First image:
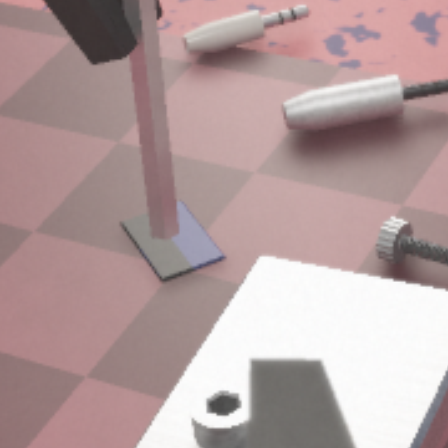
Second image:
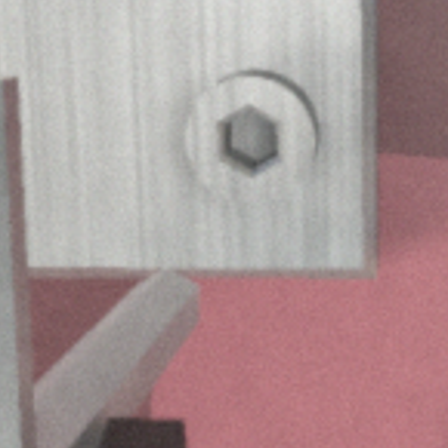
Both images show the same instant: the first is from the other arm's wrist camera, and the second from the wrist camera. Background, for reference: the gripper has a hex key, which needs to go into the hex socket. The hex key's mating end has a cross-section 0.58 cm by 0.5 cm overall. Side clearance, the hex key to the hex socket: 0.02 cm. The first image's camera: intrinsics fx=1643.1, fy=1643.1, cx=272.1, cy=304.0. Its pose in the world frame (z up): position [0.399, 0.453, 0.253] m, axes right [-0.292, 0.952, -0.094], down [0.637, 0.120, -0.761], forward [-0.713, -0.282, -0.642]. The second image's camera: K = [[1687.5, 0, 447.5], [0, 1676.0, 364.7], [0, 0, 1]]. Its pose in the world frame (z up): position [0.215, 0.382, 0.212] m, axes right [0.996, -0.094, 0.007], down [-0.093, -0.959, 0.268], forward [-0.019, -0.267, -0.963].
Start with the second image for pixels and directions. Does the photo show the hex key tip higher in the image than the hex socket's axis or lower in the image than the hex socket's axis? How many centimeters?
0.80 cm lower
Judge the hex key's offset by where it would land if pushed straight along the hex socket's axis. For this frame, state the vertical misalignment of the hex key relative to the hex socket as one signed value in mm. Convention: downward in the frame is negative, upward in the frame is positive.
-8.0 mm
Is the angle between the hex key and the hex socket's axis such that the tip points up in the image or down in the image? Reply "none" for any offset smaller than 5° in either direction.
none
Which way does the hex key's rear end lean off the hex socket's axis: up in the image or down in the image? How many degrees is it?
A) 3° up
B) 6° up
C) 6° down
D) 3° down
A
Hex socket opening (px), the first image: [223, 403]
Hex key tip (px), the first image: [164, 231]
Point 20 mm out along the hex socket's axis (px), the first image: [210, 322]
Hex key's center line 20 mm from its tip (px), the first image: [154, 138]
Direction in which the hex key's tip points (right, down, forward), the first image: [0.04, 0.75, 0.66]
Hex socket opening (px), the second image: [250, 141]
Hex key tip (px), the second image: [168, 302]
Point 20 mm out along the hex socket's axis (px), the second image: [226, 172]
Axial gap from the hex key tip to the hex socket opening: 3.69 cm
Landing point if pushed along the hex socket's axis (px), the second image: [224, 218]
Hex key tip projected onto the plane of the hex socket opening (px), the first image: [191, 384]
